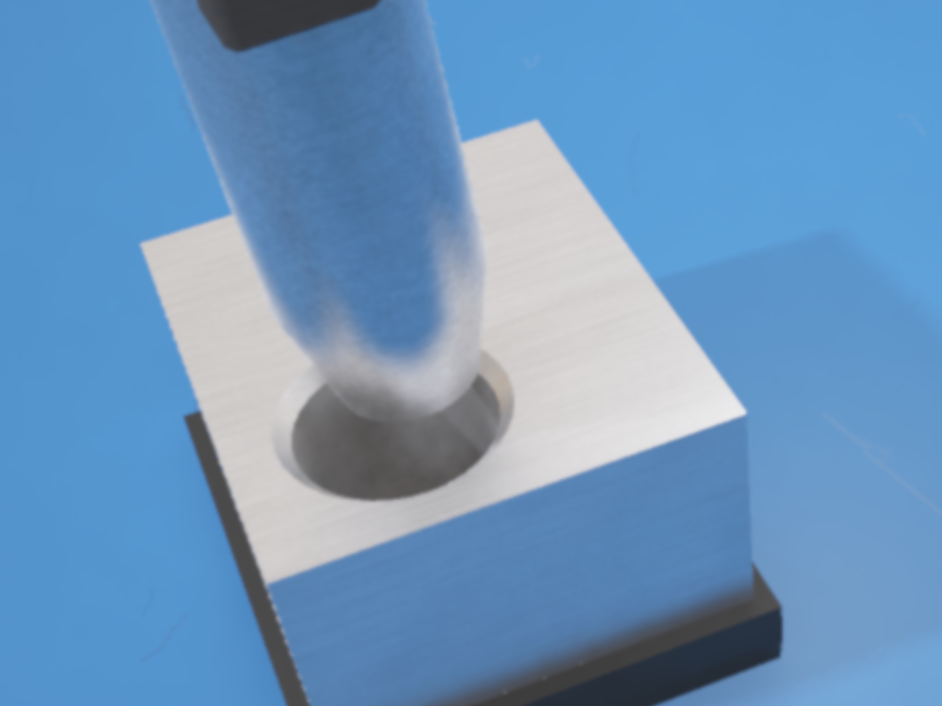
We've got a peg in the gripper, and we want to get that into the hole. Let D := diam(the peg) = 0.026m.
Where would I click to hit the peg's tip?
[408, 370]

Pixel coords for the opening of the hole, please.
[392, 413]

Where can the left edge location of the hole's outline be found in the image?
[288, 437]

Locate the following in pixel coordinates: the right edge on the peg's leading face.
[478, 351]

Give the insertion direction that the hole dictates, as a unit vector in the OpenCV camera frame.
[0.10, 0.67, 0.74]

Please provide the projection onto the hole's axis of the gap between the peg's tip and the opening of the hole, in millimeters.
5 mm

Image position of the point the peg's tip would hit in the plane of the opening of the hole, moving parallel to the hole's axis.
[415, 402]

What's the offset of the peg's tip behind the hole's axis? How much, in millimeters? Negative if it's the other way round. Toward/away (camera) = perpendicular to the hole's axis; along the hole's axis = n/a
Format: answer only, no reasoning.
1

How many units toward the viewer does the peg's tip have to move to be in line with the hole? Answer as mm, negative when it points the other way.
1

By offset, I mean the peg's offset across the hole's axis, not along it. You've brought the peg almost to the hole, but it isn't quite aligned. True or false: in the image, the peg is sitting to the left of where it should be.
False

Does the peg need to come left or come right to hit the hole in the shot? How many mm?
Left, 3 mm

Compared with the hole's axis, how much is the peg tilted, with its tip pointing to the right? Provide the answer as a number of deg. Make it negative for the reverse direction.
3

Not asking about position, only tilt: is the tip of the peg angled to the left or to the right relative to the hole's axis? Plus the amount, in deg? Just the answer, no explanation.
Right, 3°
